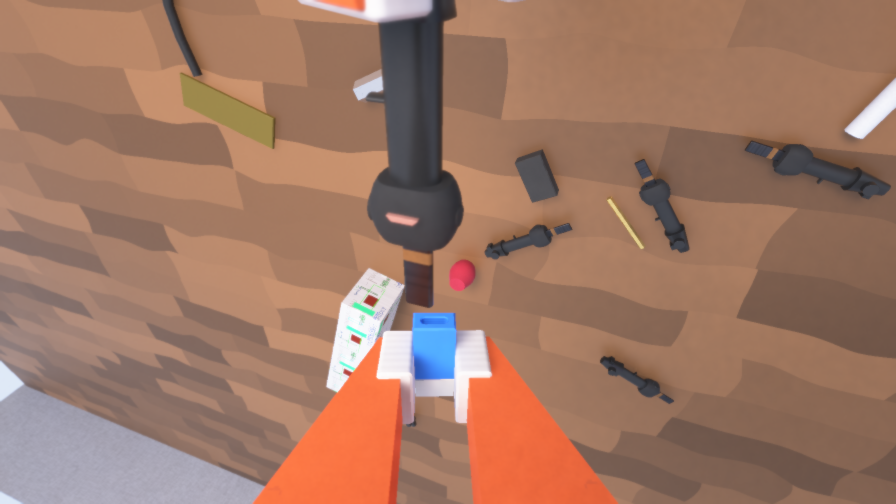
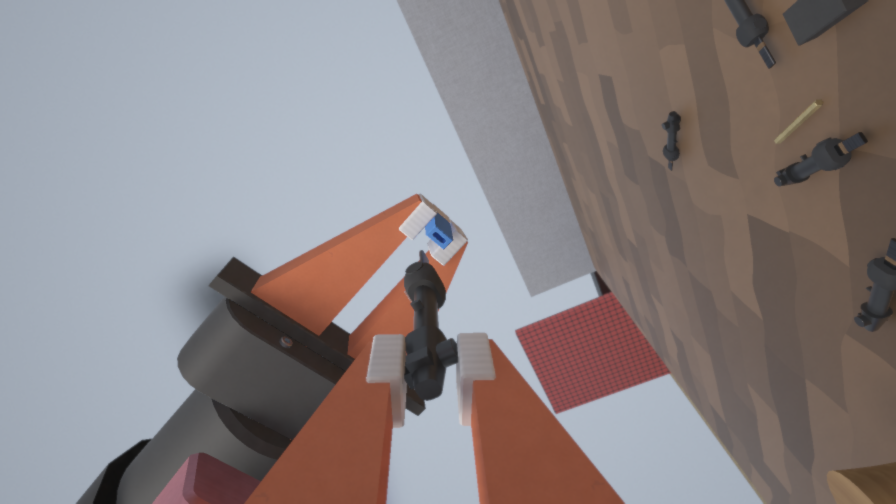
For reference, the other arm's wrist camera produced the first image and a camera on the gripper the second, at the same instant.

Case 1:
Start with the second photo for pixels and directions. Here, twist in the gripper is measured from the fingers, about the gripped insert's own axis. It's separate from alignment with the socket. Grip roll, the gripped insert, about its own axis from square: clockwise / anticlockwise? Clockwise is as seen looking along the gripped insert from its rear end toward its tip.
anticlockwise

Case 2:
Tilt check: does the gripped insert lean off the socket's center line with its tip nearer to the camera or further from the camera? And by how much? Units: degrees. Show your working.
Tip at (424, 256)
50 mm back along its center line: (427, 349)
If it were straight, that would be at (427, 349)
The difference has a component of 0.0 px further from the camera
At about 3.28 px/mm, that's 0.0 / 3.28 = 0.0 mm
Its rear end leans asin(0.0 / 50) = 0° that way
=> 0 deg

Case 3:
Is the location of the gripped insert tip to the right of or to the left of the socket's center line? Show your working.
Tip at (424, 256), socket at (439, 237)
Gap along the axis ≈ 10.5 mm
Pushed straight in, it lands at (423, 243)
Its miss has a component of 16.2 px to the left
Scale that way ≈ 2.71 px/mm
Offset = 16.2 / 2.71 = 6.0 mm
=> left

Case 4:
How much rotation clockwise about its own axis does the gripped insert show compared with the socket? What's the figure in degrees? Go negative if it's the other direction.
+20

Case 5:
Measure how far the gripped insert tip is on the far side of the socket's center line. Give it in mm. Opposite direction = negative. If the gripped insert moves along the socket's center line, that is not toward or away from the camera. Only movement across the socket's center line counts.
+1.7

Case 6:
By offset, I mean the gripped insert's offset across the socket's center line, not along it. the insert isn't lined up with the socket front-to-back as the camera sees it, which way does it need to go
forward, toward the camera
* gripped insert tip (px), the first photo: (419, 302)
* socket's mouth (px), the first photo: (434, 320)
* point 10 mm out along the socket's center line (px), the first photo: (434, 285)
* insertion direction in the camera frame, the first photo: [-0.02, 0.80, 0.59]
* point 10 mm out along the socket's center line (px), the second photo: (441, 249)
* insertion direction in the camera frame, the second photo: [-0.07, -0.44, 0.89]
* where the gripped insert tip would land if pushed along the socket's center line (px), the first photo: (420, 340)
